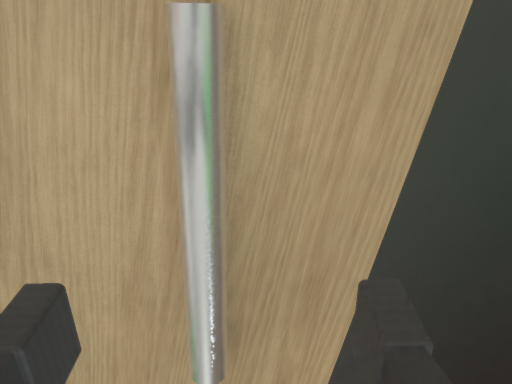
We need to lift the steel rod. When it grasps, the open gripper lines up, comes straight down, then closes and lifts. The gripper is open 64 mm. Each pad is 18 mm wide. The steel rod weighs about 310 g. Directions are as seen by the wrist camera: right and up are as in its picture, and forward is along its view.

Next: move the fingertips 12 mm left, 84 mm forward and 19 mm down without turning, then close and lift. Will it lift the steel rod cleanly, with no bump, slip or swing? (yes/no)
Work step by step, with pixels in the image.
Open fingertips: (132, 302) and (279, 300)
Their height above the table: 8 mm
Way in: clear.
The fingers overlap it by 10 mm from their tips.
Width at the pads: 18 mm
Once gripped, the pads press on it head-on.
Weight: about 310 g
Center of mass: (203, 225), 39 mm horizontally from the middle of where it's gripped
The pads can hold that.
Answer: yes
